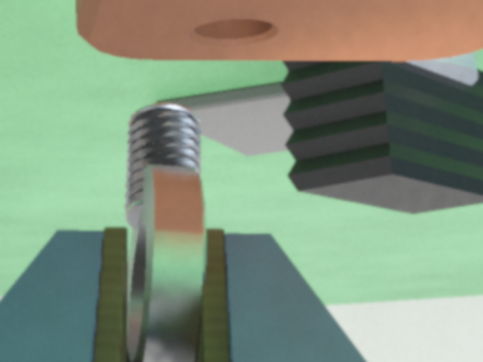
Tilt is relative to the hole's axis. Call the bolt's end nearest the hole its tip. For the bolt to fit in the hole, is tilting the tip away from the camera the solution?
No
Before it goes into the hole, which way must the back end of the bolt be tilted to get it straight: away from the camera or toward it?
The back end must be tilted 21° away from the camera.
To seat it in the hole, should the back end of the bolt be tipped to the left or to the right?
right
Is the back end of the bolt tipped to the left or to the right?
left
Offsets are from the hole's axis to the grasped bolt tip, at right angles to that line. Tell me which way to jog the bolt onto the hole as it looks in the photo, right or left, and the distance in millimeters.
Right, 8 millimeters
